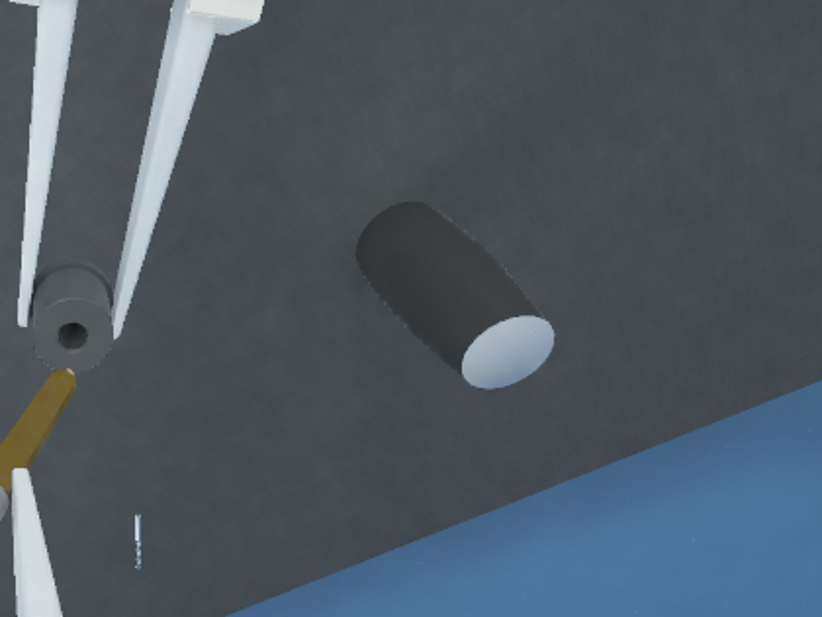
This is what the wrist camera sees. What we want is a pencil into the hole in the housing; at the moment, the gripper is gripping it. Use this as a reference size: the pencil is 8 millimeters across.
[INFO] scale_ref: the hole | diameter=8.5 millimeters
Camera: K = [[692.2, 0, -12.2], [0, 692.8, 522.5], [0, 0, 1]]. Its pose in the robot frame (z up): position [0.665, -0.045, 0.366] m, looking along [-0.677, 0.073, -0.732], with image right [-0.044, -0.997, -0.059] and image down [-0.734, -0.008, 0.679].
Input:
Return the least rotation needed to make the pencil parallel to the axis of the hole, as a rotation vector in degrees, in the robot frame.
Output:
[13, -10, -1]
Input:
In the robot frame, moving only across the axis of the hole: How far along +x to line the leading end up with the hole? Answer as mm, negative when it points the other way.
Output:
+6.1
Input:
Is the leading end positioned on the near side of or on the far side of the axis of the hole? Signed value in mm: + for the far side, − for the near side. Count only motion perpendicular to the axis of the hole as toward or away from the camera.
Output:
+6.0
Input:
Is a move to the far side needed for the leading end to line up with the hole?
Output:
No
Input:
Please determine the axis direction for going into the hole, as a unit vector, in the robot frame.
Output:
[-0.04, 0.00, -1.00]
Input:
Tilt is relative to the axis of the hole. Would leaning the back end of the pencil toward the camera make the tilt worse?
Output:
Yes
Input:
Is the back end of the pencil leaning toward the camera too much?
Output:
Yes
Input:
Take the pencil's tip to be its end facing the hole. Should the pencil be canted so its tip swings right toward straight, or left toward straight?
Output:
Left
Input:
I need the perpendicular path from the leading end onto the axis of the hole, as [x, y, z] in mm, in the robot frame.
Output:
[6.1, -0.6, -0.3]
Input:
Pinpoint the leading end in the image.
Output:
(70, 370)
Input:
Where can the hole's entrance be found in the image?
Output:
(72, 337)
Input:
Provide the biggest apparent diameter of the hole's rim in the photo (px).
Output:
30
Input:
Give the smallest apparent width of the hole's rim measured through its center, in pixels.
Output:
27
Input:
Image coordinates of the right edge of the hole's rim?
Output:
(87, 335)
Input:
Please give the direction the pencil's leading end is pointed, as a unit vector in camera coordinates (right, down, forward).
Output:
[0.29, -0.48, 0.83]
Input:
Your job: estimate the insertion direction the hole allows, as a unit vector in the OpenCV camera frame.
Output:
[0.06, -0.65, 0.76]
